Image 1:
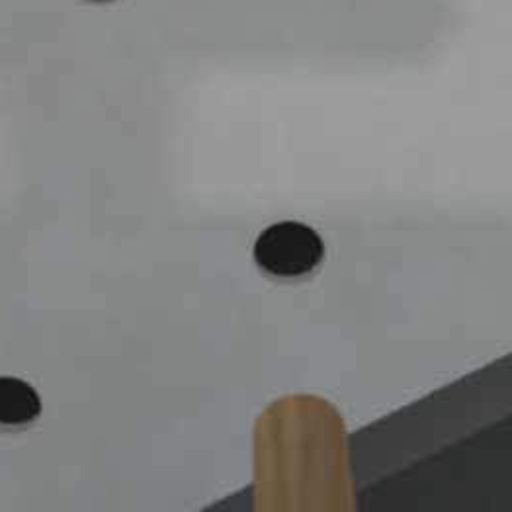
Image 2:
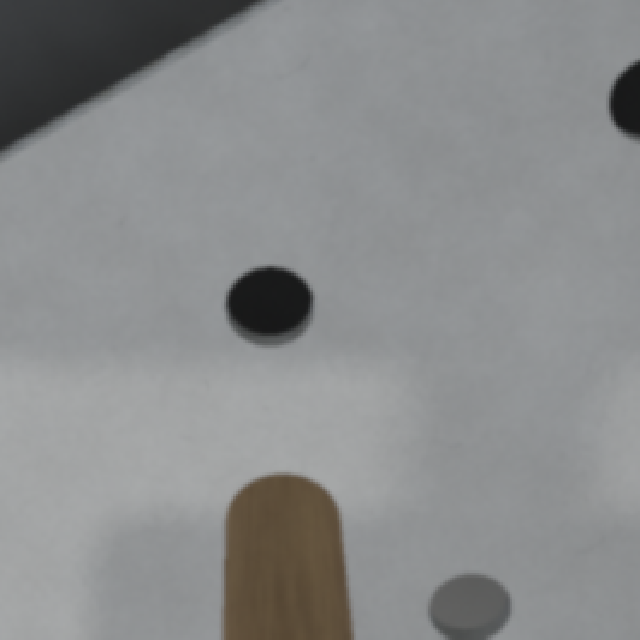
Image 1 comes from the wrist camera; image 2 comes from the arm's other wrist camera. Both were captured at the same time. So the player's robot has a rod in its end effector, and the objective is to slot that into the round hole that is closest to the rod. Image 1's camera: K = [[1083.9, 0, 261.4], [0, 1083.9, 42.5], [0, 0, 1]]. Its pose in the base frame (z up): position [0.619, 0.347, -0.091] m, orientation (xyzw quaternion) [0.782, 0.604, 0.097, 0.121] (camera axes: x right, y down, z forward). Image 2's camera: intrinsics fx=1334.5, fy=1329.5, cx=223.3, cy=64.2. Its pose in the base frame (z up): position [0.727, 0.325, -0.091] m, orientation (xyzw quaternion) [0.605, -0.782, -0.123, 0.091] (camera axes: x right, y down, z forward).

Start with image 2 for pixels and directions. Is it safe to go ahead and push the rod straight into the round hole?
Yes. It's lined up and straight, so guide it straight in.
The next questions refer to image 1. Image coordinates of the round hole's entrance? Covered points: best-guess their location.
(289, 253)
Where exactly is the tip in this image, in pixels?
(299, 433)
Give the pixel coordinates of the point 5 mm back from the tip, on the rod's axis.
(302, 476)
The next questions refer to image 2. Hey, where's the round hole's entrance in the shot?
(270, 306)
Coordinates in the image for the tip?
(283, 523)
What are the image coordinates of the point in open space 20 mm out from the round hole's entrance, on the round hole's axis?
(277, 440)
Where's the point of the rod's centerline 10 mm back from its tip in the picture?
(287, 632)
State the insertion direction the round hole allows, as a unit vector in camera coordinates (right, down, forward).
[0.01, -0.30, 0.95]
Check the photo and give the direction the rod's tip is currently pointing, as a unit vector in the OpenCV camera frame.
[0.02, -0.30, 0.95]
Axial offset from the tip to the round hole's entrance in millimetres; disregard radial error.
29.3 mm
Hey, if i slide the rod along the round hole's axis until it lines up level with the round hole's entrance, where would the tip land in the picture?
(270, 307)
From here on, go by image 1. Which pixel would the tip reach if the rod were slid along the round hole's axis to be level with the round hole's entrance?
(288, 253)
